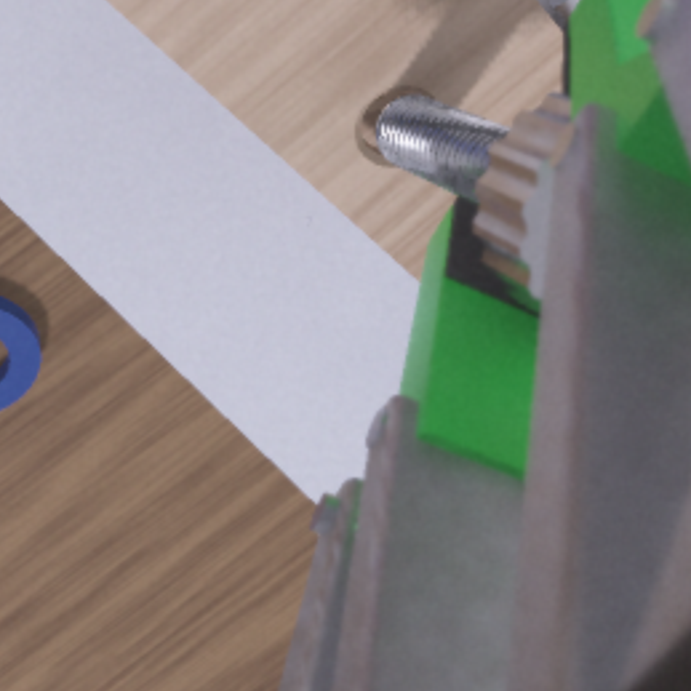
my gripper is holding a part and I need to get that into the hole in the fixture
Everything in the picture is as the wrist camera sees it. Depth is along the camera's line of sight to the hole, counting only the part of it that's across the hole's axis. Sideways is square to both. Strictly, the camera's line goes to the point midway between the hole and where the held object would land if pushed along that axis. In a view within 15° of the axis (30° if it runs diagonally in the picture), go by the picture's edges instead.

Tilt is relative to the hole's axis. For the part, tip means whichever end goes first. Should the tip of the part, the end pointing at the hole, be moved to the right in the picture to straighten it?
Yes
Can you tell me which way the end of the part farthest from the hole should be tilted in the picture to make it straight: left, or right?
Left
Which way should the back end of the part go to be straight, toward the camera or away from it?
Away from the camera, by 11°.
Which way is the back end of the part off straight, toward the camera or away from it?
Toward the camera, by 11°.
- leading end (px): [408, 130]
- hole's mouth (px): [399, 127]
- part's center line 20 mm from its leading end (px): [463, 153]
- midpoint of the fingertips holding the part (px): [570, 144]
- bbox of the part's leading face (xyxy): [375, 94, 441, 165]
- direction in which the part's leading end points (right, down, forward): [-0.49, -0.20, 0.85]
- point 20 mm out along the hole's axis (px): [436, 190]
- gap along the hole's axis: 2 mm
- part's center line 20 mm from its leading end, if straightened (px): [446, 194]
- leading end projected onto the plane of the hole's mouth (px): [405, 125]
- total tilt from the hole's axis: 19 degrees
